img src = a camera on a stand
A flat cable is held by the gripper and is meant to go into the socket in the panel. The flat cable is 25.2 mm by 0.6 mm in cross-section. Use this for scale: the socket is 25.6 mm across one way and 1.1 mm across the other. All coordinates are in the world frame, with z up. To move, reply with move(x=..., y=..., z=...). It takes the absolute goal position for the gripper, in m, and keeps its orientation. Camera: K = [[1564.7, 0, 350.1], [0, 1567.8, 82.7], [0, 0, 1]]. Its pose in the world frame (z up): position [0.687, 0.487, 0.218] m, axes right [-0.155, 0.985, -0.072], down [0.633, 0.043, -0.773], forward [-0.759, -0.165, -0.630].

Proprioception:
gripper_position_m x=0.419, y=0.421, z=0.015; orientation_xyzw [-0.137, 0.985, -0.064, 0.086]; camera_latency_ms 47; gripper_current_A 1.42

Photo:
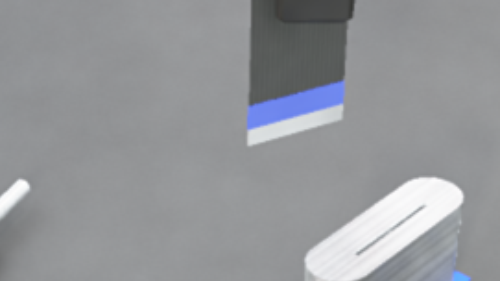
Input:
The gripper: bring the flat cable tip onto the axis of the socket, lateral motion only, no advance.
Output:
move(x=0.438, y=0.446, z=0.016)
